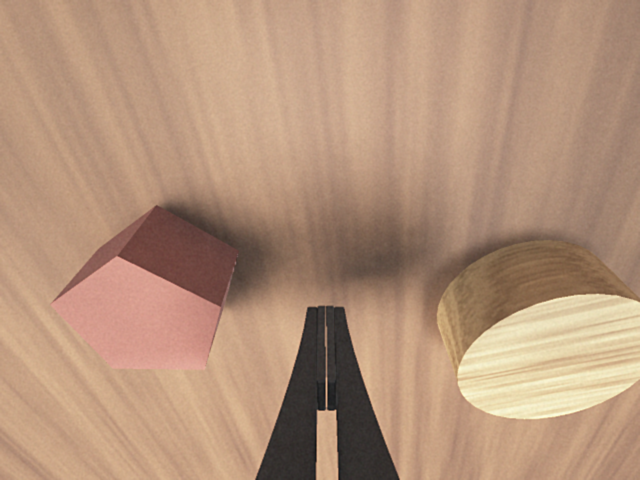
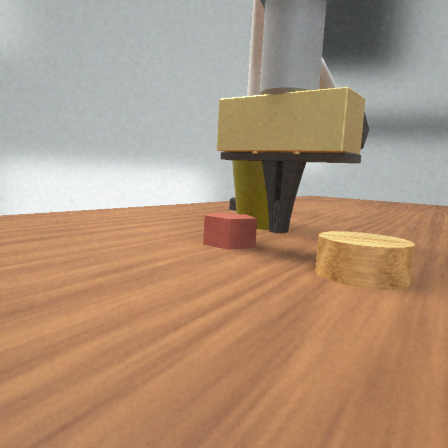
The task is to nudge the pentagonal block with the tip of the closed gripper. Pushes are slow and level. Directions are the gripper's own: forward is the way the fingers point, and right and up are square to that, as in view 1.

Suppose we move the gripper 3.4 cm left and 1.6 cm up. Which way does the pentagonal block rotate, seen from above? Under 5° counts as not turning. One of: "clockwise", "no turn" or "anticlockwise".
anticlockwise
